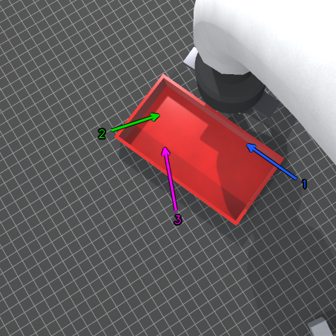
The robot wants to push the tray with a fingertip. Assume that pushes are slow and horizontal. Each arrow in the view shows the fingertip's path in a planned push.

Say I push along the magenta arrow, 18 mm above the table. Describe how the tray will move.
It slides, and turns clockwise by about 20° (seen from above).
